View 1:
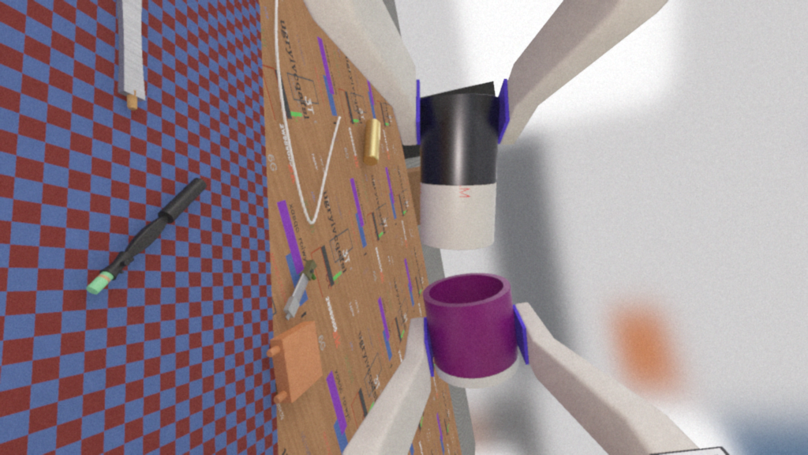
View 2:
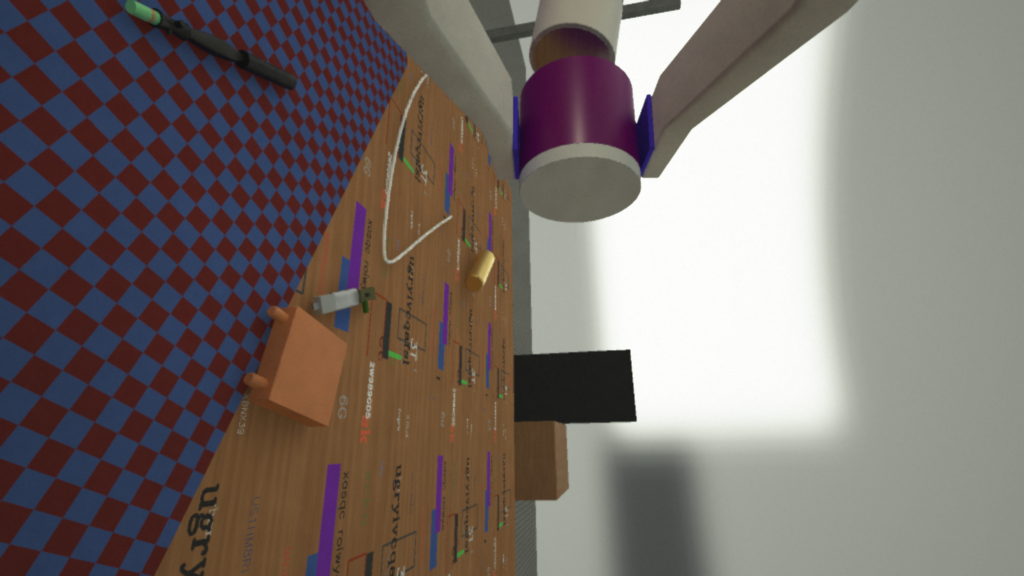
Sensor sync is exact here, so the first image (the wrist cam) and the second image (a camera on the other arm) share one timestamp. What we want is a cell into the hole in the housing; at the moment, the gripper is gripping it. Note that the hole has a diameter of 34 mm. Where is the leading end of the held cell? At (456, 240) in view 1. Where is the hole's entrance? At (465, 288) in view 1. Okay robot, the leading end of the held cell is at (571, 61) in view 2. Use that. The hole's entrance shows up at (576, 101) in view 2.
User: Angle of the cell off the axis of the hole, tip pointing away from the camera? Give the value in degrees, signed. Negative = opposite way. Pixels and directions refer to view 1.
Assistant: 0
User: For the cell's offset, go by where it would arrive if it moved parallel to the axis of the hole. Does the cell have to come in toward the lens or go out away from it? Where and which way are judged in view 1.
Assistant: in
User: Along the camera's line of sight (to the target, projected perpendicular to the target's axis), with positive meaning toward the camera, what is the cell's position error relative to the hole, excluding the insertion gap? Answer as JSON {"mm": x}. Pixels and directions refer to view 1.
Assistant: {"mm": -3}
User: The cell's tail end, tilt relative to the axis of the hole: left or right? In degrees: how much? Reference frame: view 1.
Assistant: 9° right
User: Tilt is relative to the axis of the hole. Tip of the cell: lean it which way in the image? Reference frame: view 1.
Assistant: Right
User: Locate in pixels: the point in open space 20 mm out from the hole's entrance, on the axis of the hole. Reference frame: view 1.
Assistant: (459, 246)
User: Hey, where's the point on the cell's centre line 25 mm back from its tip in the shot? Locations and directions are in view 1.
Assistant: (457, 185)
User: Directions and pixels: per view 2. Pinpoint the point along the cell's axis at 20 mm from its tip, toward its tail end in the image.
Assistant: (578, 21)
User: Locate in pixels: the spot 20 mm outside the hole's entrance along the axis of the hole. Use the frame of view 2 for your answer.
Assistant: (574, 58)
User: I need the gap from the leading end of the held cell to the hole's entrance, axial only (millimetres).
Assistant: 22
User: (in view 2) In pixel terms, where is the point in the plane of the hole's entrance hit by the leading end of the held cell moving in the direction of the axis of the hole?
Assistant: (573, 108)
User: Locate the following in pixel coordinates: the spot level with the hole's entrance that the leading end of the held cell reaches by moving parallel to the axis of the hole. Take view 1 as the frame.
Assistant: (463, 285)
